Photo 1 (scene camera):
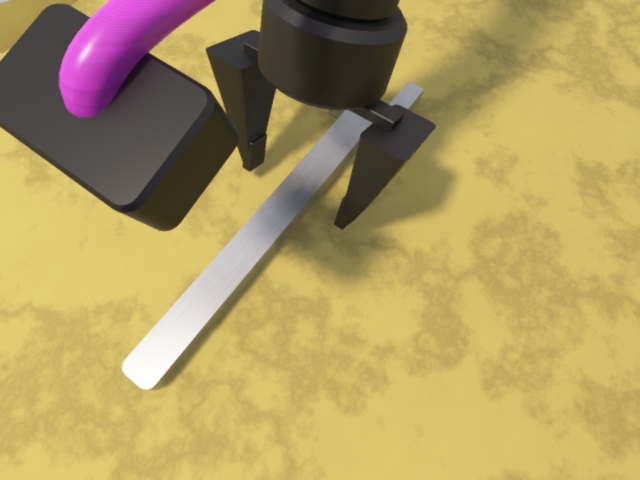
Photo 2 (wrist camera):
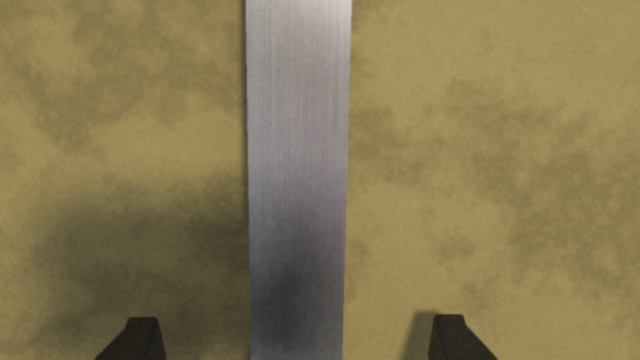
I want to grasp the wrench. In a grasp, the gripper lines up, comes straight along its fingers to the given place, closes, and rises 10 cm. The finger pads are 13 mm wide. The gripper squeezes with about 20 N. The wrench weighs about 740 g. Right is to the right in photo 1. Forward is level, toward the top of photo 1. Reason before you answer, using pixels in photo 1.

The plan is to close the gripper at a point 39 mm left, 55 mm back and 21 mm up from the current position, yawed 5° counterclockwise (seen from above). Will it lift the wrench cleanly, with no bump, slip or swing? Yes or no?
Open fingertips: [177, 230] and [276, 285]
Their height above the table: 31 mm
Way in: clear.
Between the pads: nothing. They close 16 mm short of it.
Answer: No
